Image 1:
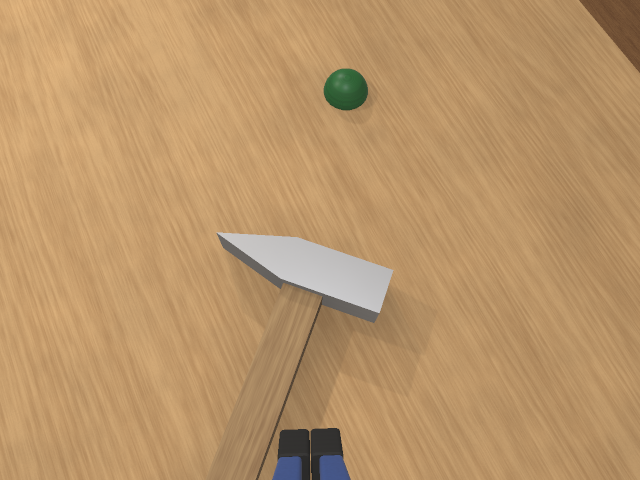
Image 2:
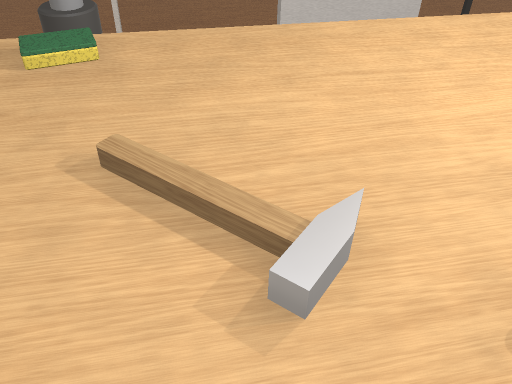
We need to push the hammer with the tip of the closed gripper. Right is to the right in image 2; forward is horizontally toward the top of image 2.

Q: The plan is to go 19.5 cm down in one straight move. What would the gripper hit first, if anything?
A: The table
